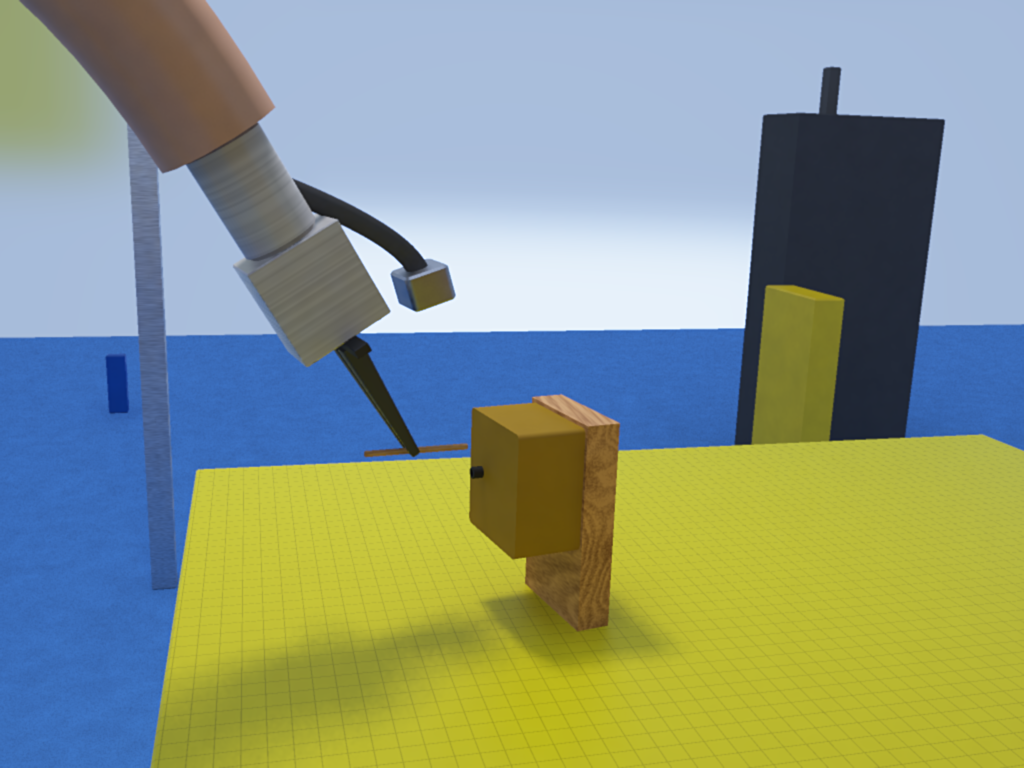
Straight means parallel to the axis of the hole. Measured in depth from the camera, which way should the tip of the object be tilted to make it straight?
Away from the camera
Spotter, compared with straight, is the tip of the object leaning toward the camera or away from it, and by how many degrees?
Toward the camera, 5.5°
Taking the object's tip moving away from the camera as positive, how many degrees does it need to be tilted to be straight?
5.5°
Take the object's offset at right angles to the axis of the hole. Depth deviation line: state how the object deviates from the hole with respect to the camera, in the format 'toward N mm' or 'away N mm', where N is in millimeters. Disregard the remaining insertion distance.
toward 6.7 mm
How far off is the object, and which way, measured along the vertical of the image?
17.6 mm toward the top
